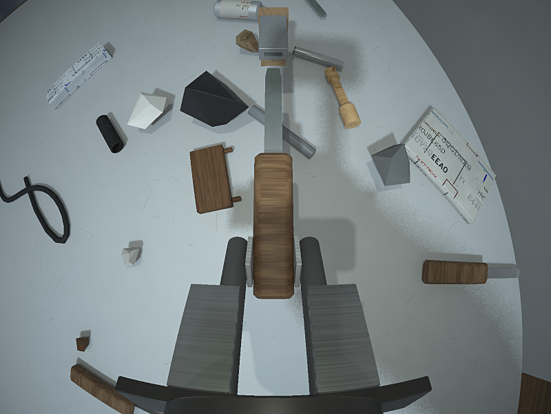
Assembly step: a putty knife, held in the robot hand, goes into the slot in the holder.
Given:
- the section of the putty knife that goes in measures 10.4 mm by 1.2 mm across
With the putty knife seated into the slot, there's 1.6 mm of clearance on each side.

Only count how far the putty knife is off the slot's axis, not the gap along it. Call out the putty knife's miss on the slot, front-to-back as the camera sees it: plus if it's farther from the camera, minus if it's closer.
-10.8 mm
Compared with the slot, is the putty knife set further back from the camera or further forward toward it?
Further forward
